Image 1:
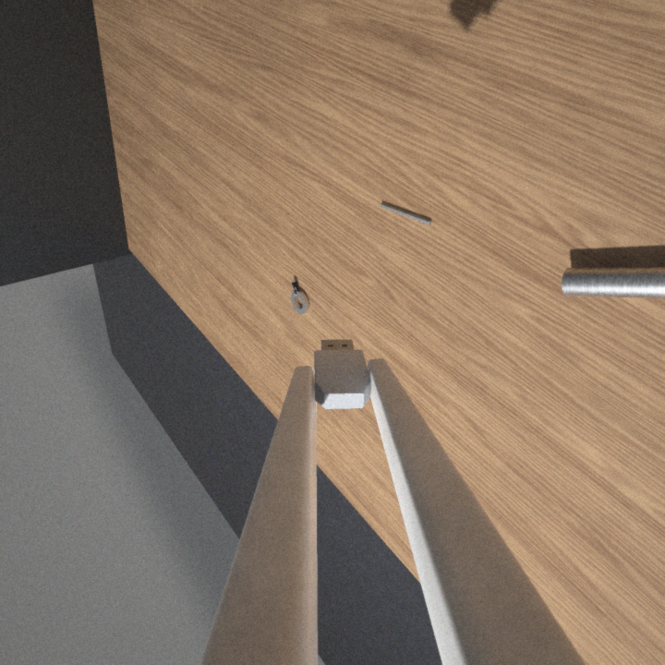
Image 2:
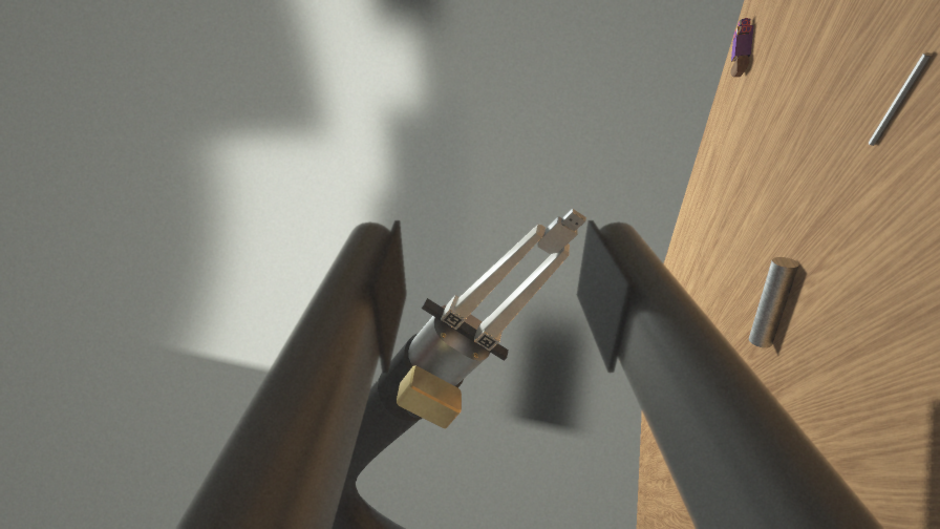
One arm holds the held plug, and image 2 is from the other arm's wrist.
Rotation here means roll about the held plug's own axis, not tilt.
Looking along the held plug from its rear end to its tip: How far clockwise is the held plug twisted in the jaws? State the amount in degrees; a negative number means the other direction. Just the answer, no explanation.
5.2
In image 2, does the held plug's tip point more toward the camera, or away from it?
Toward
